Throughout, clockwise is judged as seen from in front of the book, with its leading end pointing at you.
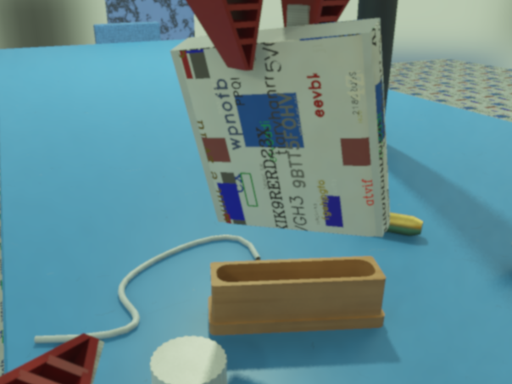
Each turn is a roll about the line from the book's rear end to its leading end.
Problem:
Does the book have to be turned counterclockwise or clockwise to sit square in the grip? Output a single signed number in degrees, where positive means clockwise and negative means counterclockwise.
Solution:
-27

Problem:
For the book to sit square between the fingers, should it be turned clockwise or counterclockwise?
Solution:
counterclockwise

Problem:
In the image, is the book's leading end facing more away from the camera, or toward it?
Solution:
away
